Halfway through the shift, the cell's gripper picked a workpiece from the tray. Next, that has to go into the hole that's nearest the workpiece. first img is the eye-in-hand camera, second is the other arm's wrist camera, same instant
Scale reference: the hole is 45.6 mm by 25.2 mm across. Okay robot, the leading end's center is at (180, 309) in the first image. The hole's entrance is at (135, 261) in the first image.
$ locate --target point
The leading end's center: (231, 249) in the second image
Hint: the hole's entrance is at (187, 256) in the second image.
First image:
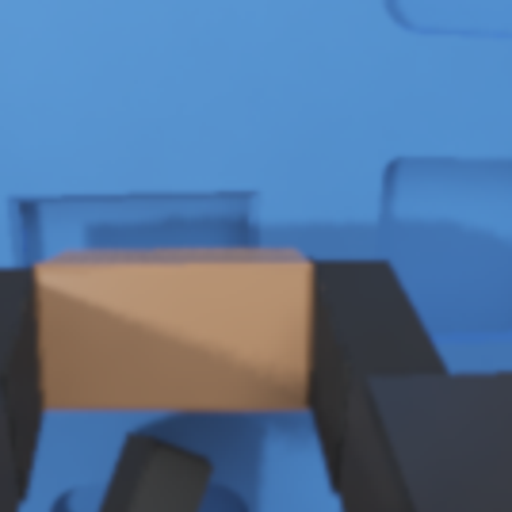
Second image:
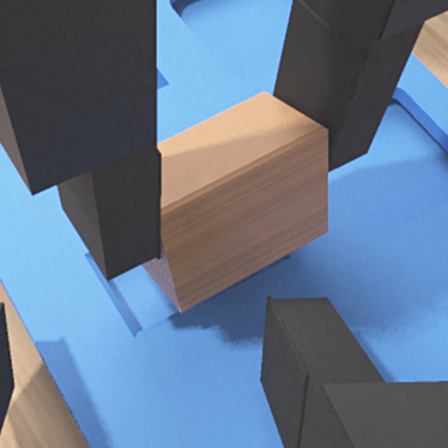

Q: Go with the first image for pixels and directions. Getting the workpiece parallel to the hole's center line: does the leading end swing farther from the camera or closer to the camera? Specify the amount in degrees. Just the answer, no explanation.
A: Closer, 21°

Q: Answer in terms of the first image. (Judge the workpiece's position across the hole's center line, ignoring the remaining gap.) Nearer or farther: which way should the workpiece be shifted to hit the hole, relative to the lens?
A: Nearer

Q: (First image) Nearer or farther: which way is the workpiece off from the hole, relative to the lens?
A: Farther

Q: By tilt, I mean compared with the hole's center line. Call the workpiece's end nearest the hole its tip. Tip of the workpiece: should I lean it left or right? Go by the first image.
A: Left.

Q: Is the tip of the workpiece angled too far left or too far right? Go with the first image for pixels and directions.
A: Too far right

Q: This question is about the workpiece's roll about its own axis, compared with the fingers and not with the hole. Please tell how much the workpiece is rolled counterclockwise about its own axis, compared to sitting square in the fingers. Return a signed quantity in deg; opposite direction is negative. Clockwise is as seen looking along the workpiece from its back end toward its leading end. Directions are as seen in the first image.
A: 0
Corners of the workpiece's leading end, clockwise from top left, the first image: (72, 254), (288, 252), (287, 363), (75, 364)
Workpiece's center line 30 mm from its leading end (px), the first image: (173, 338)
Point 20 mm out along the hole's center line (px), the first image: (132, 311)
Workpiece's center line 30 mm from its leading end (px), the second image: (215, 153)
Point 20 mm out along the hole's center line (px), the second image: (191, 214)
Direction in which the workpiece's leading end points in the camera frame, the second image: [0.21, 0.64, 0.74]
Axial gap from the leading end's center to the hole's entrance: 6.9 mm
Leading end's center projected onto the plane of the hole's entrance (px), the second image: (228, 262)
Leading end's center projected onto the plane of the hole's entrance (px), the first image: (179, 293)
